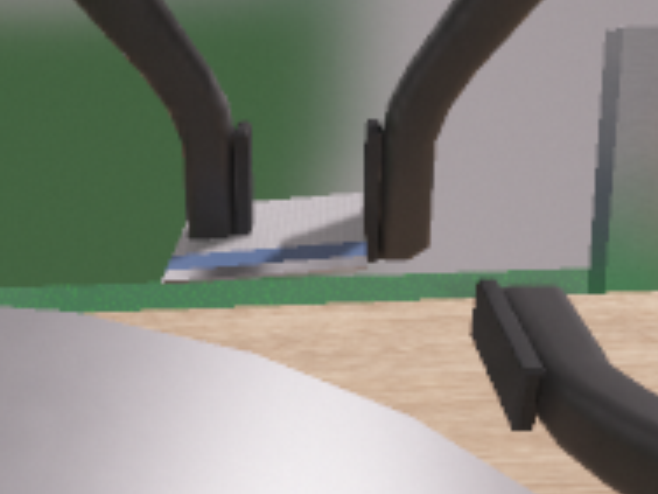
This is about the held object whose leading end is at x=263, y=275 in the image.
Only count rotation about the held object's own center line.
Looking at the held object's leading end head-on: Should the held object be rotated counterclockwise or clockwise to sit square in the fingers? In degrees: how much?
Clockwise, 5 deg
